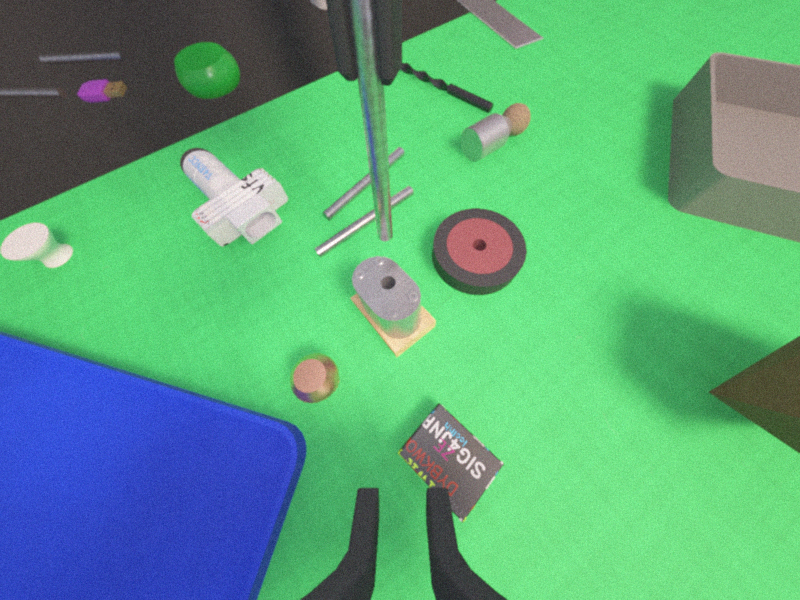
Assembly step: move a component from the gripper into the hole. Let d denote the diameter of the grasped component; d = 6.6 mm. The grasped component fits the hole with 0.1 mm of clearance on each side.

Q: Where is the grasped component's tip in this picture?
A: [385, 235]
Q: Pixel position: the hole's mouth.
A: [388, 282]
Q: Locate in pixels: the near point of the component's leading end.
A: [386, 241]
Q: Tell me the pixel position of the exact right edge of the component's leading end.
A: [392, 234]
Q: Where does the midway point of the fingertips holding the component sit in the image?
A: [371, 77]
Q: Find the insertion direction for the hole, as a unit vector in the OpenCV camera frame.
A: [0.08, 0.44, 0.89]
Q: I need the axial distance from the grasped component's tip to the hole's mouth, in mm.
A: 11.6 mm
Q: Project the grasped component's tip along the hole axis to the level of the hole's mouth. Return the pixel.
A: [388, 251]
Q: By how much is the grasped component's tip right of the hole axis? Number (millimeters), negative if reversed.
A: 3.2
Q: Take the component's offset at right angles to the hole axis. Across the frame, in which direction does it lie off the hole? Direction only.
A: right
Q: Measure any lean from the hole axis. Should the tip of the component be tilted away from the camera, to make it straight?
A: Yes
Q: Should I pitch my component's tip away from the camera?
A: Yes.
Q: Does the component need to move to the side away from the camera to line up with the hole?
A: No
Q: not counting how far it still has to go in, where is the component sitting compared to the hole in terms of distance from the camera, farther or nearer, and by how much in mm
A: farther, 16.2 mm
